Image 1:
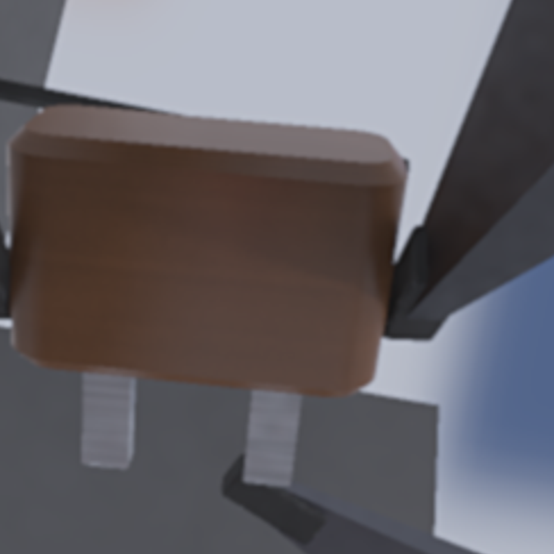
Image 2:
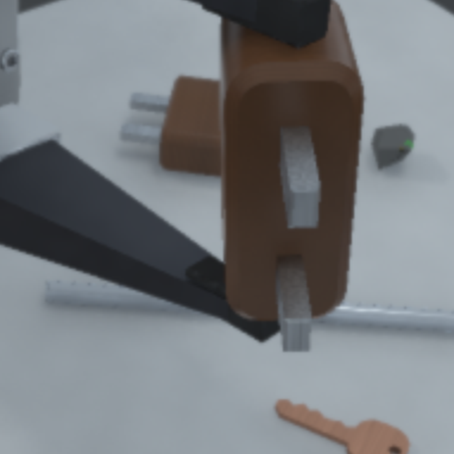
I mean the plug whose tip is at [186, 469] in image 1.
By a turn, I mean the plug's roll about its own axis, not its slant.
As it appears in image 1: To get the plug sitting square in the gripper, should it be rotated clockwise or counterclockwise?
counterclockwise
